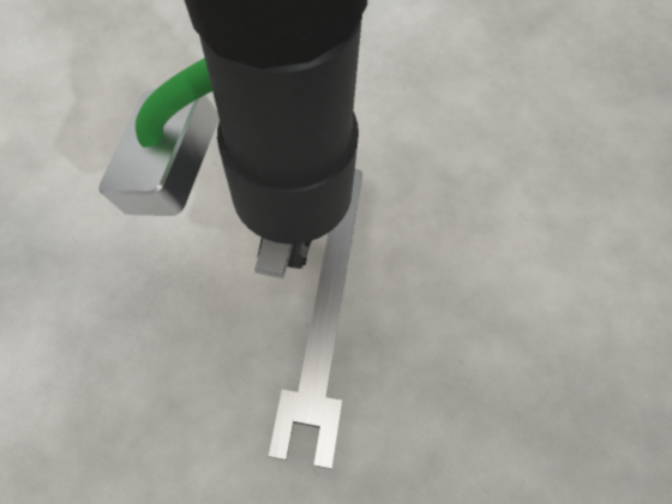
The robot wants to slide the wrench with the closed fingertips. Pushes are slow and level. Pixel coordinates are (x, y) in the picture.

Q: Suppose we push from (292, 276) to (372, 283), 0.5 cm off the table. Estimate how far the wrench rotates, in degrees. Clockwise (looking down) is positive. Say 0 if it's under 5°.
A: 26

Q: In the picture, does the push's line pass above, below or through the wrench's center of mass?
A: Above it

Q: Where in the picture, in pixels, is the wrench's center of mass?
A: (326, 314)

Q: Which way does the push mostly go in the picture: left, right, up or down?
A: right
